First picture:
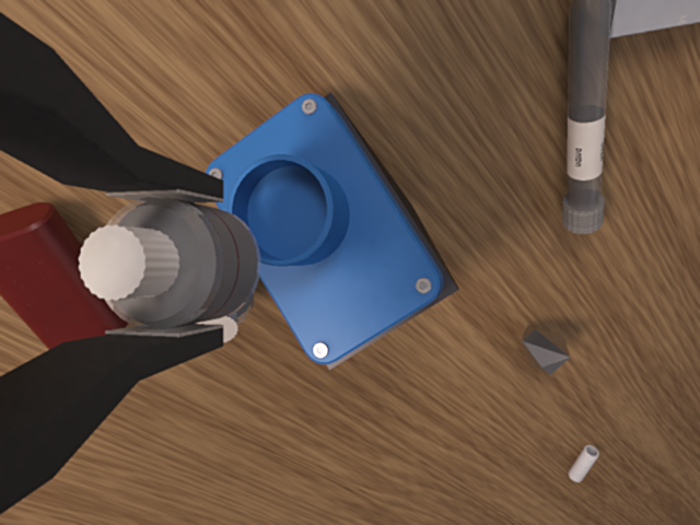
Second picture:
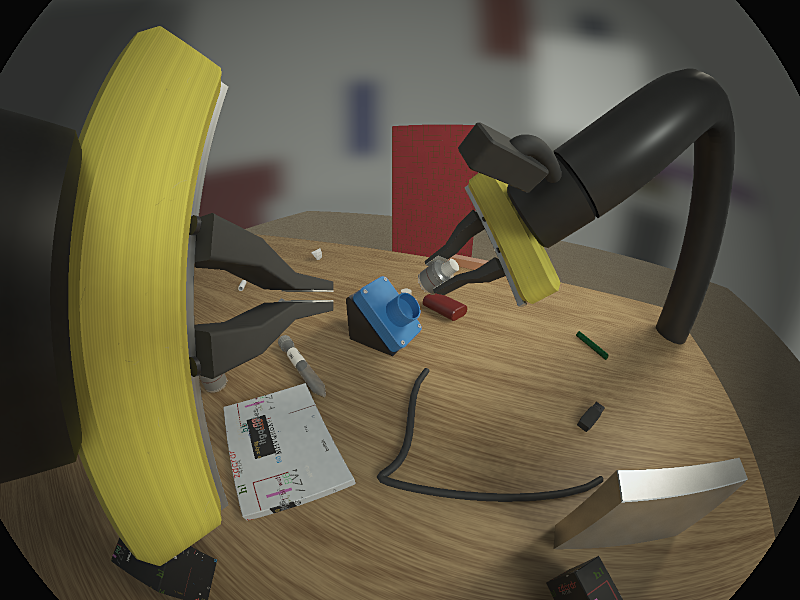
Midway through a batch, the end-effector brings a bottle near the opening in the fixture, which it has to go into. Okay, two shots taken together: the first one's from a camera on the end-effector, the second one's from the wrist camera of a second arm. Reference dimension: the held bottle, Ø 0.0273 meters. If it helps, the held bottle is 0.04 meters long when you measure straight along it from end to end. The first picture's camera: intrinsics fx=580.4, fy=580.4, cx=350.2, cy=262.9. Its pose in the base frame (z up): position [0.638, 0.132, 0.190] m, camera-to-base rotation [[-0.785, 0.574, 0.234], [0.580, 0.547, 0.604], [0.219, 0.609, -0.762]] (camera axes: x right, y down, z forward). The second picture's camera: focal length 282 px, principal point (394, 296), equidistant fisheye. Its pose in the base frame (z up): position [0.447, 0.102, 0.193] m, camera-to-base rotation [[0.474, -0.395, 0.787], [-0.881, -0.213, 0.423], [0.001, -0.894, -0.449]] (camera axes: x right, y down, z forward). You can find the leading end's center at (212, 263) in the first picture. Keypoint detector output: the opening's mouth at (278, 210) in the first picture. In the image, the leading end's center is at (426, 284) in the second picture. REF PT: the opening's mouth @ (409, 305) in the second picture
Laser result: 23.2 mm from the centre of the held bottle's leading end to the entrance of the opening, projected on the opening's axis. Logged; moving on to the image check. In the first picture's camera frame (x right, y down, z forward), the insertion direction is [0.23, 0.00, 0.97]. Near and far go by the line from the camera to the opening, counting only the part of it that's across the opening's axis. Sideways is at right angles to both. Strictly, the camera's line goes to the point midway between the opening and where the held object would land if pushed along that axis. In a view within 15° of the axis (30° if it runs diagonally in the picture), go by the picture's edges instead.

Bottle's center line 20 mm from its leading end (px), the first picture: (170, 263)
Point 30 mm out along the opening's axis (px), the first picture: (233, 199)
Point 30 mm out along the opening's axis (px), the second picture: (429, 292)
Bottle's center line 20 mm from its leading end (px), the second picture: (439, 274)
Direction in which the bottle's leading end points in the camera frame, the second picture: [-0.60, 0.44, 0.66]
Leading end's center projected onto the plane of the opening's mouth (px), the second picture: (412, 294)
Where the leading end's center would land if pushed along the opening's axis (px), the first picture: (249, 263)
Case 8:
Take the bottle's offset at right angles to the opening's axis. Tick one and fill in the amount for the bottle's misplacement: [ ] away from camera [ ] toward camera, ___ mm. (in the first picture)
Away from camera, 7.1 mm
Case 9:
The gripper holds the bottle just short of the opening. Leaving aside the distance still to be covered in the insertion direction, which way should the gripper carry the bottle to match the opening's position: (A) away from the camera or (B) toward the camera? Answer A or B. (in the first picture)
B
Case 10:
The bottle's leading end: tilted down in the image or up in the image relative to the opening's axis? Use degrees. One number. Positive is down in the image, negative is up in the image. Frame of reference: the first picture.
1
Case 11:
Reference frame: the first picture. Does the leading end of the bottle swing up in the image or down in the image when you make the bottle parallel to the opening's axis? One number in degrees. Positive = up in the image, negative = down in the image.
1
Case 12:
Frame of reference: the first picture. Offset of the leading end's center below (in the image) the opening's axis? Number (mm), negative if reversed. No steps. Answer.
16.0
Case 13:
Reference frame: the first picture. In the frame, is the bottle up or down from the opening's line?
It's down from the line in the frame.
